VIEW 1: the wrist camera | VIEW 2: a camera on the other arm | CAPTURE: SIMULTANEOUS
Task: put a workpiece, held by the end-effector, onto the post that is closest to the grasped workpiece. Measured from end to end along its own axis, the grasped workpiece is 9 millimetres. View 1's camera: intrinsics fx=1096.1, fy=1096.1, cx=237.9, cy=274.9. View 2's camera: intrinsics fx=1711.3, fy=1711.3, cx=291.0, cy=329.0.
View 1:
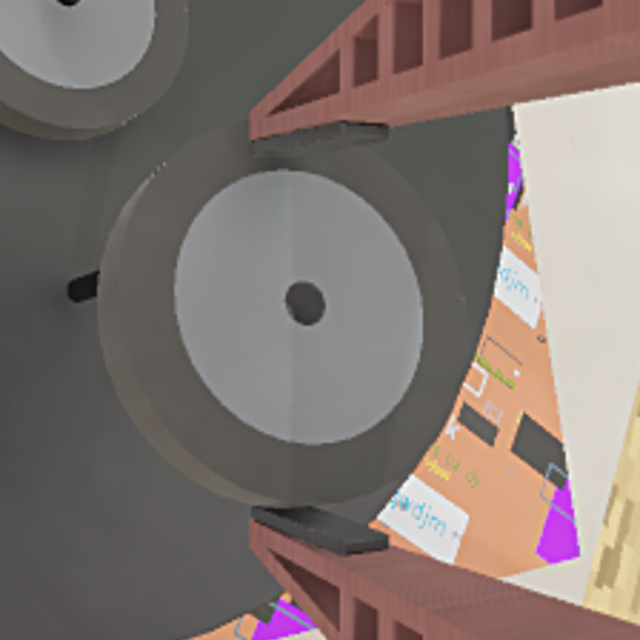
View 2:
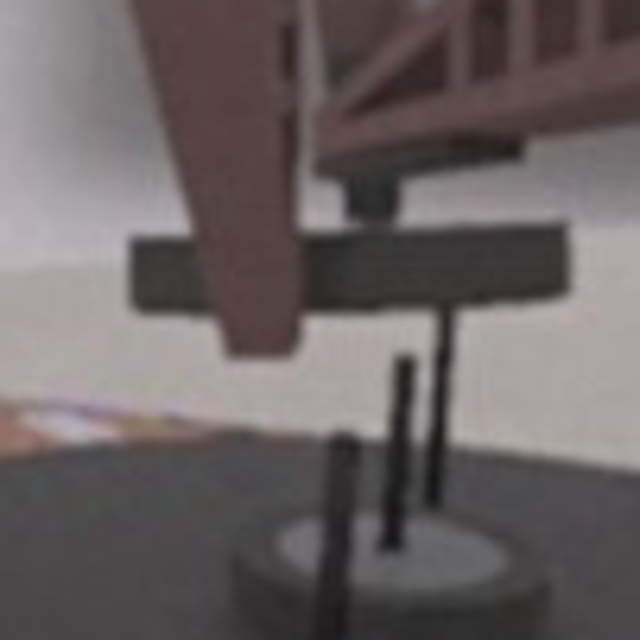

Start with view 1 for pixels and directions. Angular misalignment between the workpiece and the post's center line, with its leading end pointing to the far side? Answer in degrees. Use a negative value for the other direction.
6
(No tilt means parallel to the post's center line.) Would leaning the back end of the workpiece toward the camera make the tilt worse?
Yes
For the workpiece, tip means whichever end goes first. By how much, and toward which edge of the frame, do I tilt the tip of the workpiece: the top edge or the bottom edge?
7° toward the top edge
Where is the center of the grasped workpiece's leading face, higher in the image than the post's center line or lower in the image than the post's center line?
lower
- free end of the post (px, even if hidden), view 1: (188, 251)
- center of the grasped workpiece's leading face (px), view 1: (274, 317)
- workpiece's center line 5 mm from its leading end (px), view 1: (291, 310)
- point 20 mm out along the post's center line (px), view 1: (259, 227)
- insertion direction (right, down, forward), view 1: [-0.54, 0.16, 0.83]
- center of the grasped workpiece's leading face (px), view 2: (349, 304)
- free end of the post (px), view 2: (344, 430)
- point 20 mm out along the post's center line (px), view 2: (355, 278)
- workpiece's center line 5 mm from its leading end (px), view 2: (348, 262)
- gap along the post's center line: 19 mm
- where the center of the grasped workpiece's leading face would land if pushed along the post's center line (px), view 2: (339, 455)
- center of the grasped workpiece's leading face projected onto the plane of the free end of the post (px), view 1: (206, 332)
